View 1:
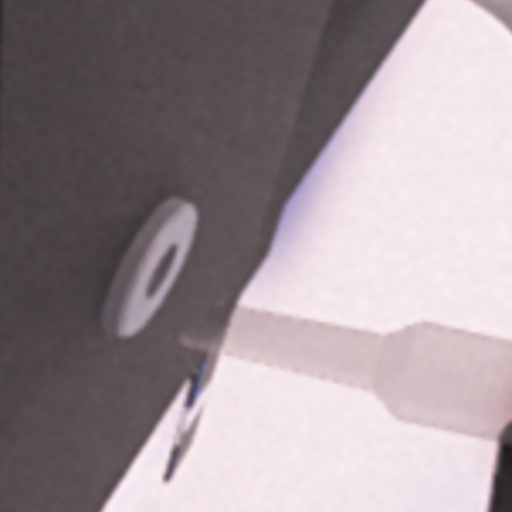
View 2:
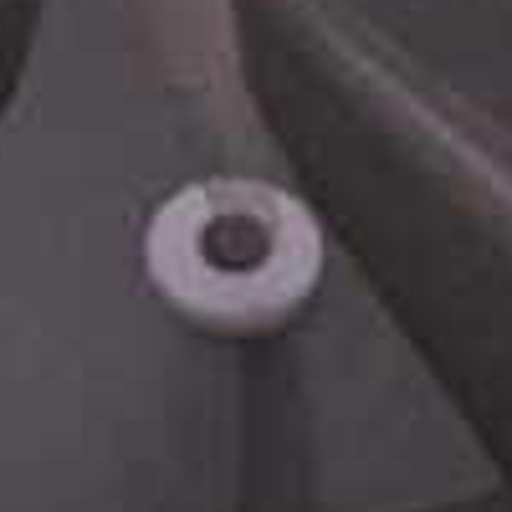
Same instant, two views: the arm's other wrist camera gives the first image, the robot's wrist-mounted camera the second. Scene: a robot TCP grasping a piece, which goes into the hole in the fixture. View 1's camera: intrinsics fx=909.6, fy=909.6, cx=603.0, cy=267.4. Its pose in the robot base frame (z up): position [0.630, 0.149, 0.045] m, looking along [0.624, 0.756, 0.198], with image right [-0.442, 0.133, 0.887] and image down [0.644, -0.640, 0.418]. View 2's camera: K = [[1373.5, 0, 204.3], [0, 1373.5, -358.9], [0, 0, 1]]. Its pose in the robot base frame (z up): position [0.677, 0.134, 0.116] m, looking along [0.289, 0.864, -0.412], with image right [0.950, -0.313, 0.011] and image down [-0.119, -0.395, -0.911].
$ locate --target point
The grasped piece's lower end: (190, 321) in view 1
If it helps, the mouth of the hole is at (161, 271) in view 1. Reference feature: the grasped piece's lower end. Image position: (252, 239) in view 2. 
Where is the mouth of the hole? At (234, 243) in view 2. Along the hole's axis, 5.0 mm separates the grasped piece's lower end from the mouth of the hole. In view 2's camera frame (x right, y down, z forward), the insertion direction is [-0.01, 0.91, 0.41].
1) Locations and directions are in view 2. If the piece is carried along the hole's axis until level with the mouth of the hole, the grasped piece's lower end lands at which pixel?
(250, 286)

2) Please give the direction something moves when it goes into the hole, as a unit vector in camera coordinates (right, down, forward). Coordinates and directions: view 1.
[-0.89, -0.42, -0.20]

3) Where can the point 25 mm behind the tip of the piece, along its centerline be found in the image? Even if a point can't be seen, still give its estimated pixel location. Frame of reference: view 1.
(445, 377)

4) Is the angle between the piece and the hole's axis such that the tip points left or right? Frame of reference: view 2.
Right

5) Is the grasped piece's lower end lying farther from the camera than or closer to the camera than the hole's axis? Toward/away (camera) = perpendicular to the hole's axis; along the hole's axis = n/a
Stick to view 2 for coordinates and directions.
Closer

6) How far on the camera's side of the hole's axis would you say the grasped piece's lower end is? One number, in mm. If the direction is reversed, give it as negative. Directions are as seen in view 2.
+4.1

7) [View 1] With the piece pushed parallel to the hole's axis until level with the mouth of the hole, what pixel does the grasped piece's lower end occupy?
(139, 299)

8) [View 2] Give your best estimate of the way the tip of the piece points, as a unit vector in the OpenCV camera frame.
[0.21, 0.89, 0.41]

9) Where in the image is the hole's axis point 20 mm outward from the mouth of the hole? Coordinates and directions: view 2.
(239, 51)

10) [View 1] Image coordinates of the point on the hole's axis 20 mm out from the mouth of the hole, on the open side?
(351, 352)

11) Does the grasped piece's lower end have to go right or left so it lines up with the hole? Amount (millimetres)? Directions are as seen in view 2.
Left, 1.4 mm

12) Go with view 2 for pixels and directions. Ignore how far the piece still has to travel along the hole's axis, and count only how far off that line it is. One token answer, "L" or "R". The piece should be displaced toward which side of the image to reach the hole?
L

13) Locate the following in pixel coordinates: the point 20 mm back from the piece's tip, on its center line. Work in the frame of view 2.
(198, 42)

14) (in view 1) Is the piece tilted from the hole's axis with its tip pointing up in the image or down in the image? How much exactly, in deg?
Down, 10.3 degrees

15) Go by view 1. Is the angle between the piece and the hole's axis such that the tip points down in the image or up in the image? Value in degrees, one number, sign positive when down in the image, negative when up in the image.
+10.3

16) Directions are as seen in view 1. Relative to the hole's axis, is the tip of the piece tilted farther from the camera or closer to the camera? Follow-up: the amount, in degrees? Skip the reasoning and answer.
Farther, 7.5 degrees

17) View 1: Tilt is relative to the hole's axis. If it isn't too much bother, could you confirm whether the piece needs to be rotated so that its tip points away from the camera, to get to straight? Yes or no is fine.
No
